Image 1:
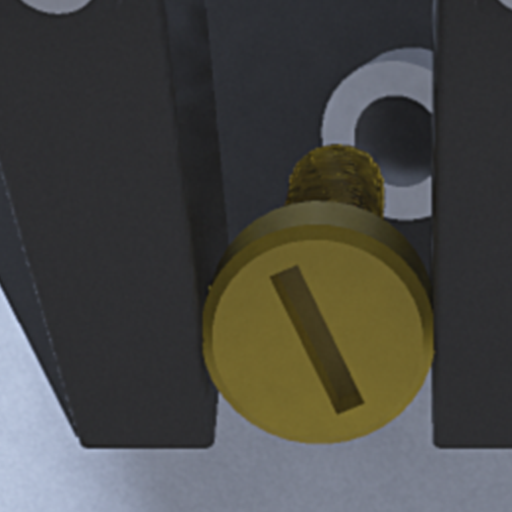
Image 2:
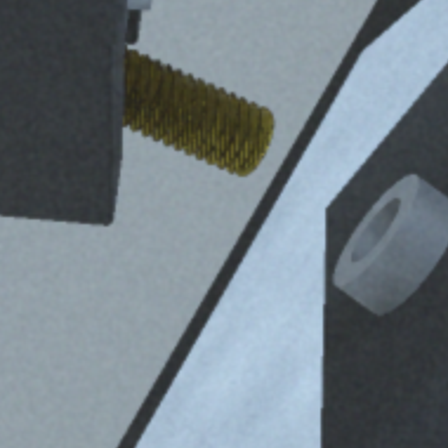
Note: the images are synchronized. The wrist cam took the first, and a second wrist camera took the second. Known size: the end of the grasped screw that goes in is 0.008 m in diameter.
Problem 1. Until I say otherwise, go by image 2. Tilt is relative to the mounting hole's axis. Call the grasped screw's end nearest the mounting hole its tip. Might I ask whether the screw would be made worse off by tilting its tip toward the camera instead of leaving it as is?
No
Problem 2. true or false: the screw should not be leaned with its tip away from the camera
true
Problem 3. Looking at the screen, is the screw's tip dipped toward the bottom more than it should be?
No
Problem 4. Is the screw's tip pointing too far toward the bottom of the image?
No
